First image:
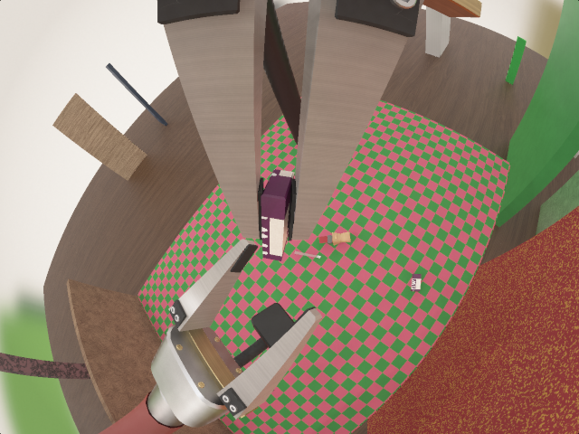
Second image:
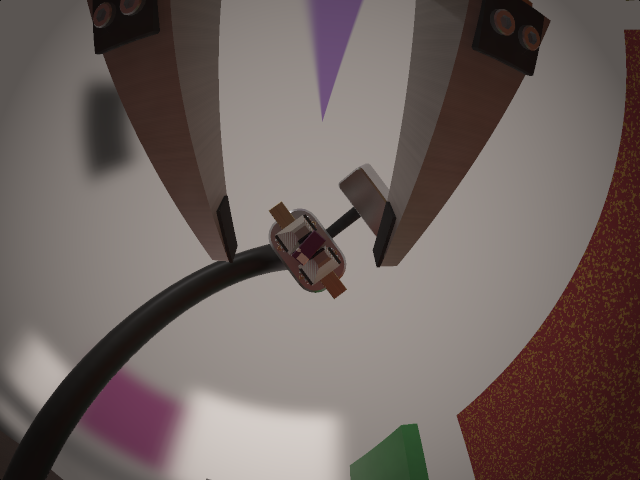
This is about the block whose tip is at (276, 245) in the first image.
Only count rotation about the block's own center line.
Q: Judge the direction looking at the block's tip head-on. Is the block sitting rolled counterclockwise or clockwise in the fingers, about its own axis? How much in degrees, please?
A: counterclockwise, 12°
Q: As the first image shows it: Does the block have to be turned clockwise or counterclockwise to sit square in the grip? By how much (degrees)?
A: counterclockwise, 12°
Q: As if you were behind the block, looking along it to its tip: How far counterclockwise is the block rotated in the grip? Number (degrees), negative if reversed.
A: -12
